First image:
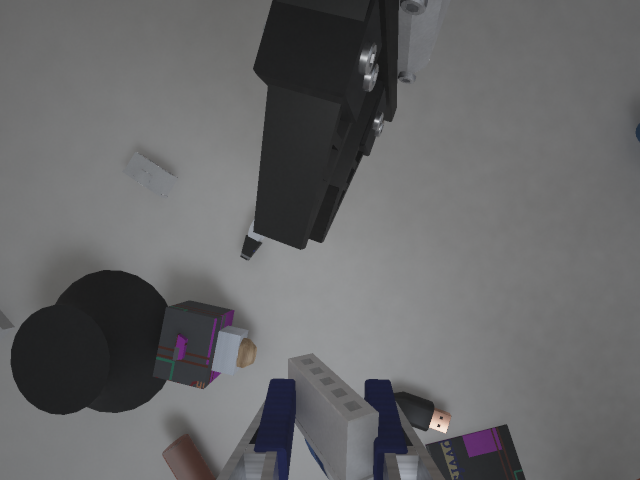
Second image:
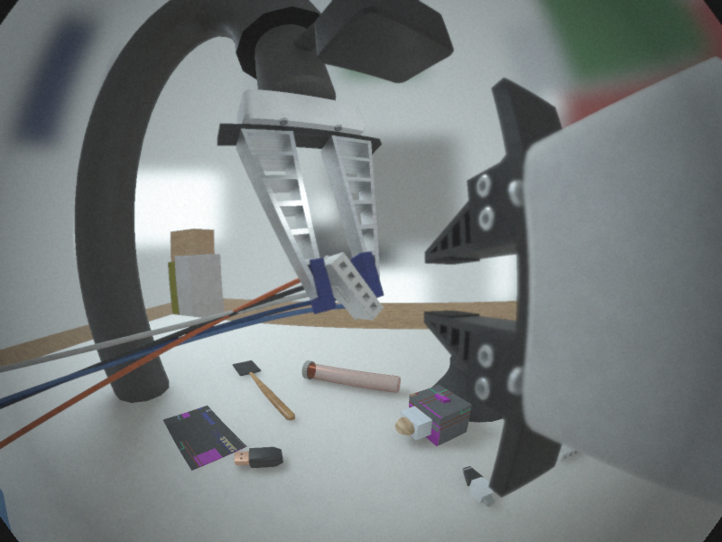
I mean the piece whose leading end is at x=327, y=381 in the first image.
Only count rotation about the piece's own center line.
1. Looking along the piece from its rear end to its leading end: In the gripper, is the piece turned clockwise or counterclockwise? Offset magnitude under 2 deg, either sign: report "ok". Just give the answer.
Clockwise

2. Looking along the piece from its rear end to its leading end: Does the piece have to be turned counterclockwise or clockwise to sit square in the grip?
Counterclockwise

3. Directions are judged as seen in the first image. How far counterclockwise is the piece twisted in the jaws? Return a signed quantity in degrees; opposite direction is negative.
30
